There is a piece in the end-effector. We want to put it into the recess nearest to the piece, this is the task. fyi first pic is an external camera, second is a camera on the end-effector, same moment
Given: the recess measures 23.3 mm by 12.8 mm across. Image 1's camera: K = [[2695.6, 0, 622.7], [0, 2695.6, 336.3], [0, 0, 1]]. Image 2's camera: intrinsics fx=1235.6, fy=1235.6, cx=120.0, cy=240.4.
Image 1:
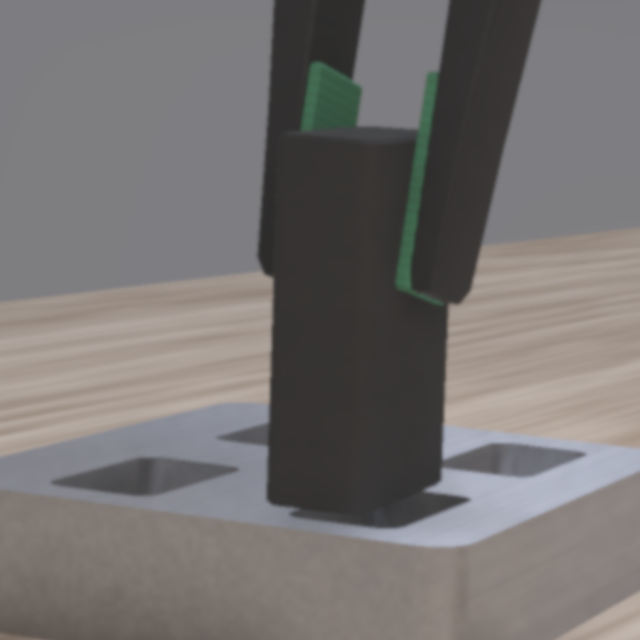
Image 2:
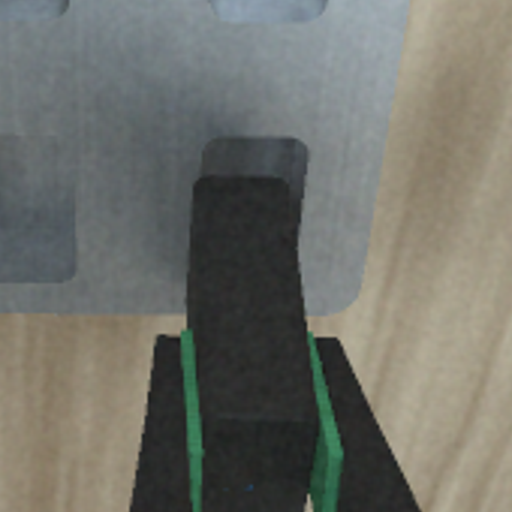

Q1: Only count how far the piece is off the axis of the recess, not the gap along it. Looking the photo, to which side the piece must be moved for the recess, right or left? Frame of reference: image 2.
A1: Right
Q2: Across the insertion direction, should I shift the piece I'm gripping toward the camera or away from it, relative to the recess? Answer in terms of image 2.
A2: I should shift it toward the camera.
